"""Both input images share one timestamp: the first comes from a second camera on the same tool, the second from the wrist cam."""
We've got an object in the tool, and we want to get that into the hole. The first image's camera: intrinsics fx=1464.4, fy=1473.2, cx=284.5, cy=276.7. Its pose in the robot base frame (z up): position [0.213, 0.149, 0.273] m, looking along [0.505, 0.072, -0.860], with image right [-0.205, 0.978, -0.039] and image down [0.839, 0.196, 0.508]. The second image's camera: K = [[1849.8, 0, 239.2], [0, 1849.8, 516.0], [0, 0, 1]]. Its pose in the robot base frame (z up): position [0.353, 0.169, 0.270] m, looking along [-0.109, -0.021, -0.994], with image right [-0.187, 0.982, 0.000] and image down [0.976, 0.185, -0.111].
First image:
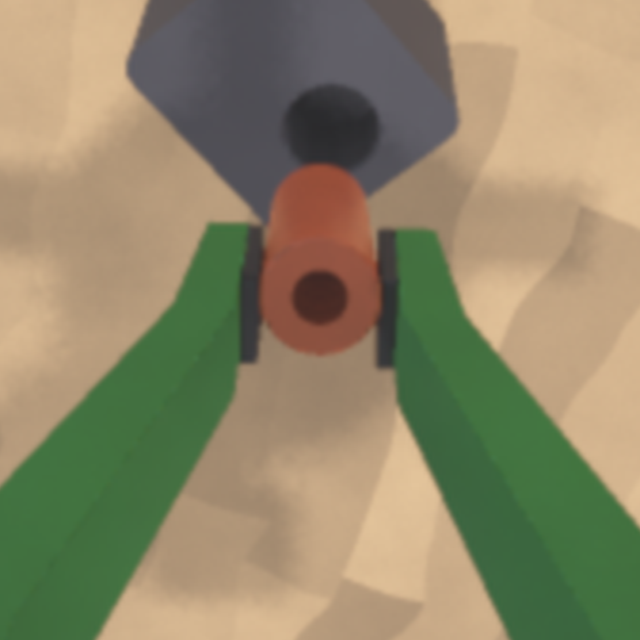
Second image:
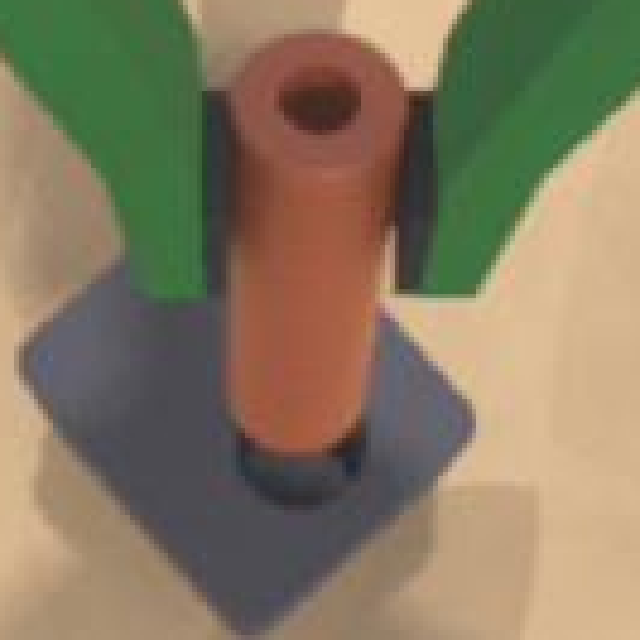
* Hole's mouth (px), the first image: (331, 130)
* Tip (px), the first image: (319, 212)
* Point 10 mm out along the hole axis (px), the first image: (330, 156)
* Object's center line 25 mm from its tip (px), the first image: (319, 247)
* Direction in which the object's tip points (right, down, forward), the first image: [0.02, -0.24, 0.97]
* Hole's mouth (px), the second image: (299, 441)
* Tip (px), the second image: (295, 390)
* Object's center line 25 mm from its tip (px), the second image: (305, 270)
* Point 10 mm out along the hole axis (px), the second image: (302, 428)
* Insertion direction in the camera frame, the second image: [0.00, 0.11, 0.99]
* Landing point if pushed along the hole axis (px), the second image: (287, 435)
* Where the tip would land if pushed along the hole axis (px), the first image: (322, 126)

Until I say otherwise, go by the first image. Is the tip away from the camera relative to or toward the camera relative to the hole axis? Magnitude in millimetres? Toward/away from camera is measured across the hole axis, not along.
0.7 mm toward

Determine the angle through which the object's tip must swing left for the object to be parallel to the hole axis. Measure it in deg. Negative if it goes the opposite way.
-1

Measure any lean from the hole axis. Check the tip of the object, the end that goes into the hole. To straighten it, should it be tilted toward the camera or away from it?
Toward the camera

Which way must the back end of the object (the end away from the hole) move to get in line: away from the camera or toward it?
Away from the camera

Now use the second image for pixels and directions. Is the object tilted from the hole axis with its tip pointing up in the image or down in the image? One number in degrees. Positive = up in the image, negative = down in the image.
-17

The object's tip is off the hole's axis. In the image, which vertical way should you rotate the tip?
Up
